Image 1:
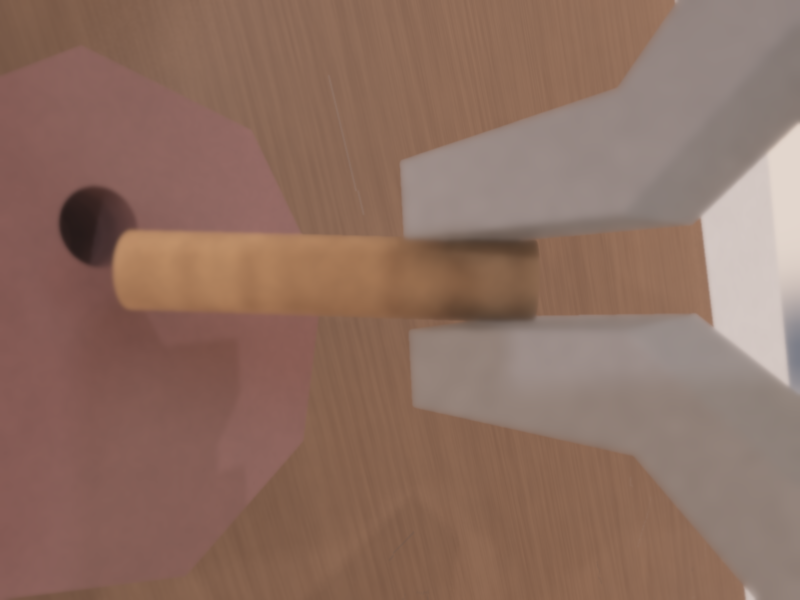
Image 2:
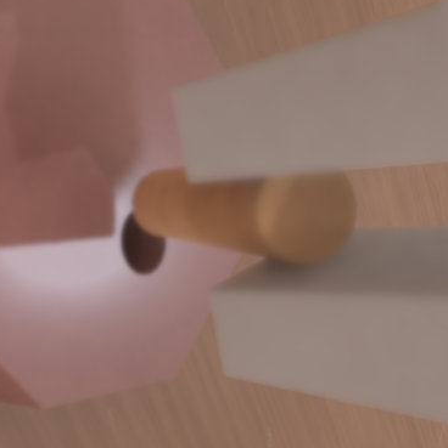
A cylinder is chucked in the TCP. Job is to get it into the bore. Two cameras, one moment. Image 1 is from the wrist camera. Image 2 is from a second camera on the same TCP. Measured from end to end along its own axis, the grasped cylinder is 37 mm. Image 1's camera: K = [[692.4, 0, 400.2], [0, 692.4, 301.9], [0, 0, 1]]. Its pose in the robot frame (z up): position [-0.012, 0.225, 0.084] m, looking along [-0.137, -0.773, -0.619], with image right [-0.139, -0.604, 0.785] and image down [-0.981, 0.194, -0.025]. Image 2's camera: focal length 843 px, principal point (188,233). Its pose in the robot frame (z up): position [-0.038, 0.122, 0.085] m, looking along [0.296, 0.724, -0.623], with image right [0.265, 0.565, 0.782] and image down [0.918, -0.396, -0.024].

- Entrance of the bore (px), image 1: (99,227)
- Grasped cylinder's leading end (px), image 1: (132,269)
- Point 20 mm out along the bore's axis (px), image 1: (230,203)
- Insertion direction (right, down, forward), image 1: [-0.79, 0.03, 0.62]
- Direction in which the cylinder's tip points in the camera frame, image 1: [-1.00, -0.03, 0.06]
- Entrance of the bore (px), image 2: (144,240)
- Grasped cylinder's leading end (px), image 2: (164,202)
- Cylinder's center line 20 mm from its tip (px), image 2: (224,205)
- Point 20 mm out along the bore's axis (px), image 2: (293,237)
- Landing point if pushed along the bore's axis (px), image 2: (134,204)
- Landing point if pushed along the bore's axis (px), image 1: (107,272)
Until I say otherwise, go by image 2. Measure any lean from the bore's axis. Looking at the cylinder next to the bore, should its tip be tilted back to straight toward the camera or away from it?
Its tip should be tilted back toward the camera.
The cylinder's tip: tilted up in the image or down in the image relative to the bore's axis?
Up
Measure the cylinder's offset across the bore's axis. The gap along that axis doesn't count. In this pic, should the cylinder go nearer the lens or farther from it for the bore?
Farther
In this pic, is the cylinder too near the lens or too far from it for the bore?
Too near
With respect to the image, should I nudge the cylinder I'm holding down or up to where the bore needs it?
down
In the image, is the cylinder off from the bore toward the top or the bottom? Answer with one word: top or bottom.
top
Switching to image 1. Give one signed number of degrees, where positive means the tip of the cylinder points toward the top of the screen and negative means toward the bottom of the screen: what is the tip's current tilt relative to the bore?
9
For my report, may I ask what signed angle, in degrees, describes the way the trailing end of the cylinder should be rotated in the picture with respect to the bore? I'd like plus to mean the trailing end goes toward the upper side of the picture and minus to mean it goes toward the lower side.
+9°
